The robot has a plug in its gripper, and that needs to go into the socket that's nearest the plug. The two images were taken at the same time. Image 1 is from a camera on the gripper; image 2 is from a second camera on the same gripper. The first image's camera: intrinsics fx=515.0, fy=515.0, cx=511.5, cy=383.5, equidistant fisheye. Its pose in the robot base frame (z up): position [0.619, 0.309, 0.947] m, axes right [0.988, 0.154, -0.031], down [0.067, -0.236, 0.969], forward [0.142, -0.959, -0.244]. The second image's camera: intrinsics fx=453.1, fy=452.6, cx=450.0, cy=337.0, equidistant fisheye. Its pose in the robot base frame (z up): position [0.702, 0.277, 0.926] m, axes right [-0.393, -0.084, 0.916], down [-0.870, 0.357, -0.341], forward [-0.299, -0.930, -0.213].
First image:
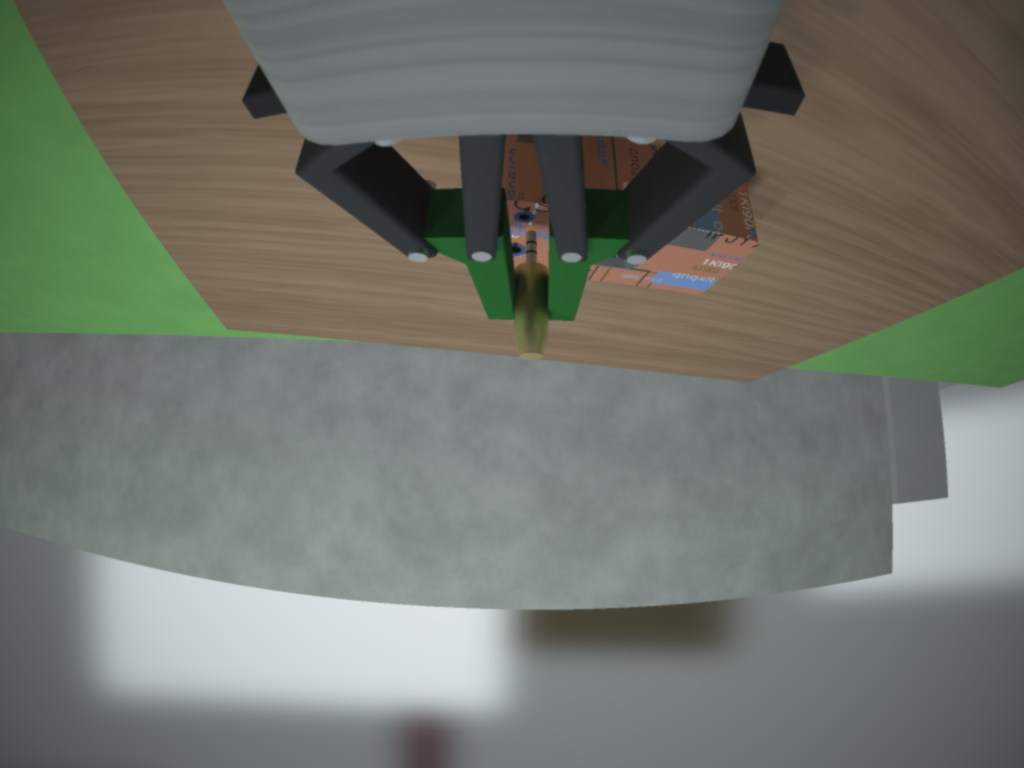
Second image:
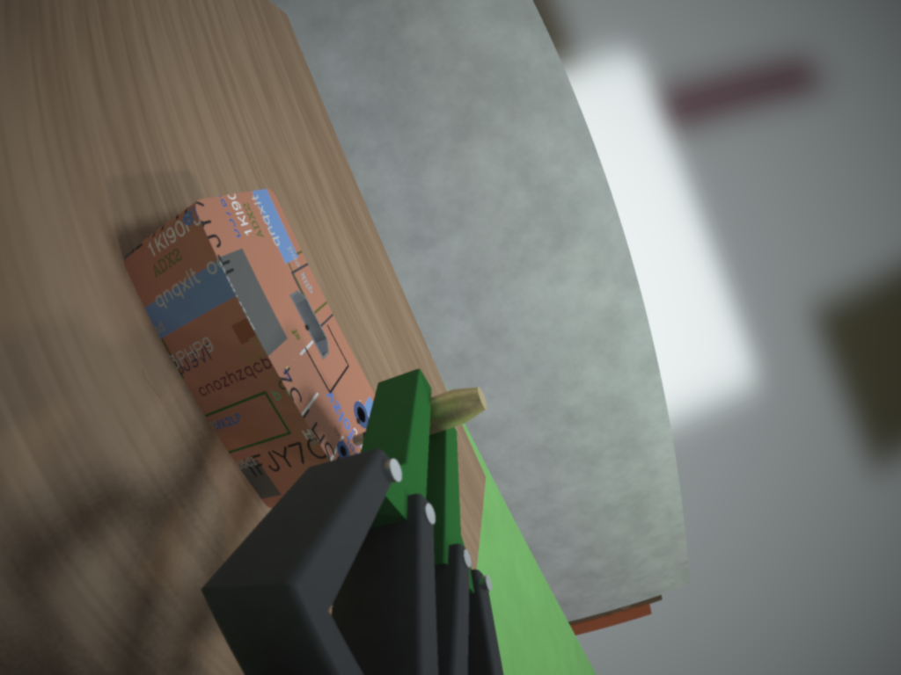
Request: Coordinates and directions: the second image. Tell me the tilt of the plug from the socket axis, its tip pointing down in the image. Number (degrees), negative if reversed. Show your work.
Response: Tip at (354, 440)
30 mm back along its center line: (441, 412)
If it were straight, that would be at (441, 413)
The difference has a component of 1.2 px up in the image
At about 3.42 px/mm, that's 1.2 / 3.42 = 0.4 mm
Its tail end leans asin(0.4 / 30) = 1° that way, so its tip points down in the image
Answer: 1
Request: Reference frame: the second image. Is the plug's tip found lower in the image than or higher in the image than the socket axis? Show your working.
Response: Tip at (354, 440), socket at (343, 451)
Gap along the axis ≈ 5.9 mm
Pushed straight in, it lands at (339, 445)
Its miss has a component of 6.4 px up in the image
Scale that way ≈ 3.11 px/mm
Offset = 6.4 / 3.11 = 2.1 mm
Answer: Higher
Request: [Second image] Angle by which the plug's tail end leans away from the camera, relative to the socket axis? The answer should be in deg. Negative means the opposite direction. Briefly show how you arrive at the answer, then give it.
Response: If it were straight, the plug would be seen about 62° from end-on
It's seen about 61° from end-on
Its tail end leans 62 - 61 = 1° closer to the camera, so its tip points farther from the camera
Answer: -1
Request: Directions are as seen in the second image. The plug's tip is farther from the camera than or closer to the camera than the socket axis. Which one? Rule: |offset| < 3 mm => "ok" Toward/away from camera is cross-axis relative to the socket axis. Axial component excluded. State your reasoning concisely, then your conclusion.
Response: The second image: tip at (354, 440), socket at (343, 451)
The first image: tip at (531, 232), socket at (524, 216)
Let g be the gap along the axis, d the offset away from the second image's camera, and s the offset downward in the second image
s ≈ -2.1 mm
In the second image it looks 4.4 mm out along the axis: 0.87 g + 0.5 d = 4.4
In the first image it looks 2.4 mm across the axis (right is positive): -0.6 d - 0.8 s = 2.4
Solving: g = 5.7 mm, d = -1.2 mm
Answer: ok
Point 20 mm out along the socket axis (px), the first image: (523, 269)
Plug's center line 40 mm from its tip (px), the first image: (531, 346)
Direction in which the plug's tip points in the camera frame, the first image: [0.02, -0.97, 0.25]
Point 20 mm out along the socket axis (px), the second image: (397, 434)
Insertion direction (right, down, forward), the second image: [-0.92, 0.34, 0.21]
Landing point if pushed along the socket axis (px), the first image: (531, 217)
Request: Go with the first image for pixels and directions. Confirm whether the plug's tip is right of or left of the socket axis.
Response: Right
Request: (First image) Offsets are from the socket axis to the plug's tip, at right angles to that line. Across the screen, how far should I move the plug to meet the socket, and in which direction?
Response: 2.4 mm to the left
